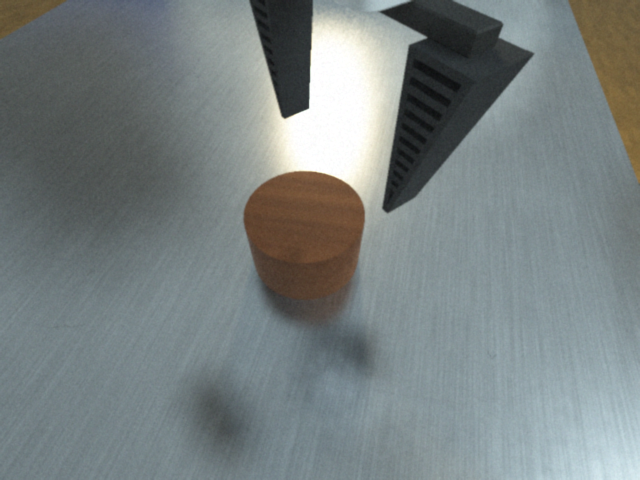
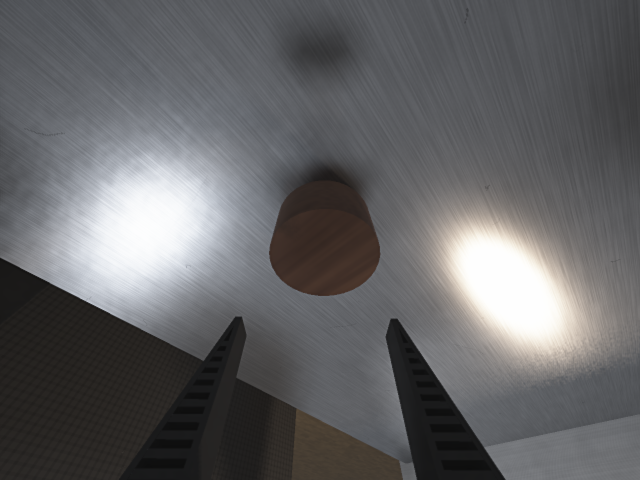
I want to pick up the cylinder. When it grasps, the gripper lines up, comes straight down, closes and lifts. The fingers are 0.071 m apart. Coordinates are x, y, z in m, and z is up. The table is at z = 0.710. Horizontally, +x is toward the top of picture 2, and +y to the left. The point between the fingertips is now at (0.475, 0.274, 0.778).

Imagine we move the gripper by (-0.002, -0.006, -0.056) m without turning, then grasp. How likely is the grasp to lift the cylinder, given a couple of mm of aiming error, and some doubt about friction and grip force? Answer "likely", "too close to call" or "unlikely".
too close to call

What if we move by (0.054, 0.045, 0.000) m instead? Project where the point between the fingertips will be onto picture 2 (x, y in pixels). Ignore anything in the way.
(194, 238)

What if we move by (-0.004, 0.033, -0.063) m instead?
(270, 254)

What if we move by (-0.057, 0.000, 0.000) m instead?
(317, 383)

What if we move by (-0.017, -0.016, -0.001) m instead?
(346, 345)

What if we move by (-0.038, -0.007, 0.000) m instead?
(328, 367)

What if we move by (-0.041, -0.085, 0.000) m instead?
(461, 369)

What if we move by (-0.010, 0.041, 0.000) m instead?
(236, 339)
